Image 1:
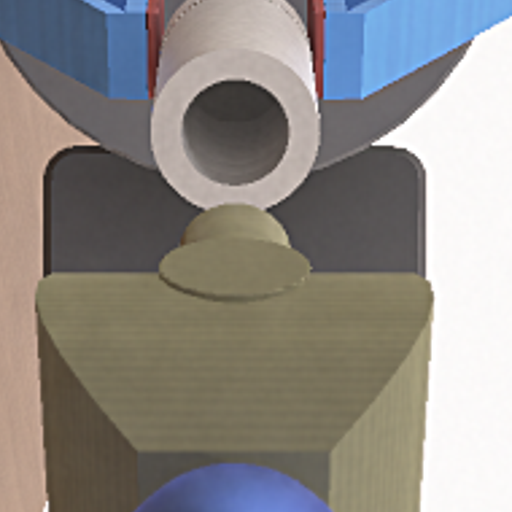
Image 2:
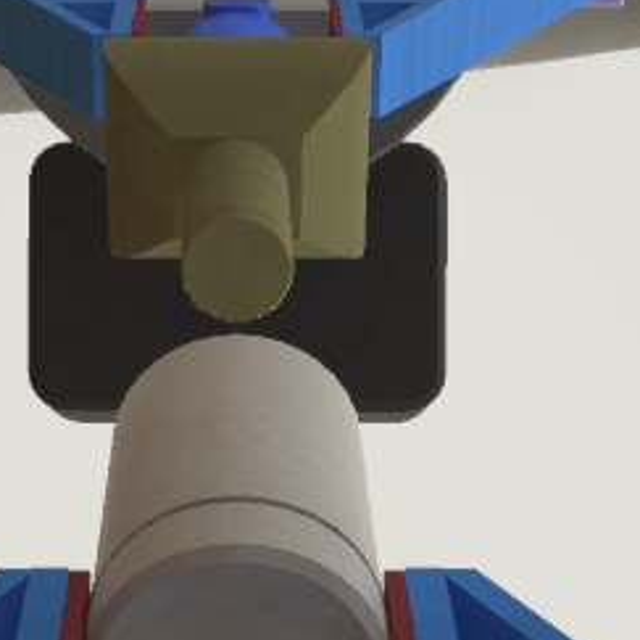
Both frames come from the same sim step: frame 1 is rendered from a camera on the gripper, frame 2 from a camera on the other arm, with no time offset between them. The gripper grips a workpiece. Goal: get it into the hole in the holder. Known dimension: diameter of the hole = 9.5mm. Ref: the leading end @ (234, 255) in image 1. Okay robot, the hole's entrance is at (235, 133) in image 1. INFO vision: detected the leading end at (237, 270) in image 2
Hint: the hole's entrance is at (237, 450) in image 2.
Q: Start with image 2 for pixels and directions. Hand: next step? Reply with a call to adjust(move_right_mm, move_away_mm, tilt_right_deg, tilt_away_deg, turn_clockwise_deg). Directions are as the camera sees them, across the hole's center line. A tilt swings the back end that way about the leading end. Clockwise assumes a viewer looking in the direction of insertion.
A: adjust(0.0, 0.0, 0, 0, 0)

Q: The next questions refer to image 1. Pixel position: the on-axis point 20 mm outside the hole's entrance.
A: (234, 214)

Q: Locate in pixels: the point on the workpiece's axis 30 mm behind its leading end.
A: (233, 444)

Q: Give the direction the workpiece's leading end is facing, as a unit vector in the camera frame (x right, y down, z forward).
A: [0.01, -0.52, 0.85]

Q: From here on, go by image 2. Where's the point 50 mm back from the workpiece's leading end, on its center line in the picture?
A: (237, 79)

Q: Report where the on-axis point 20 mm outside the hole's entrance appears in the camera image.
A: (237, 316)

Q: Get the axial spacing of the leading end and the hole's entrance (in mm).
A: 28 mm

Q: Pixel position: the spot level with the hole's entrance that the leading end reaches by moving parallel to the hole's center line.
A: (237, 450)

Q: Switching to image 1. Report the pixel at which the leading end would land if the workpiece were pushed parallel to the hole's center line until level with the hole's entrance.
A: (235, 133)

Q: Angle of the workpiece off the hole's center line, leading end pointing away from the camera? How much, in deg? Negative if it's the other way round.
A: 0.0

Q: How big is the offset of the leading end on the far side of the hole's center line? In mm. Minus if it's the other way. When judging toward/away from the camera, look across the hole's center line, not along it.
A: 0
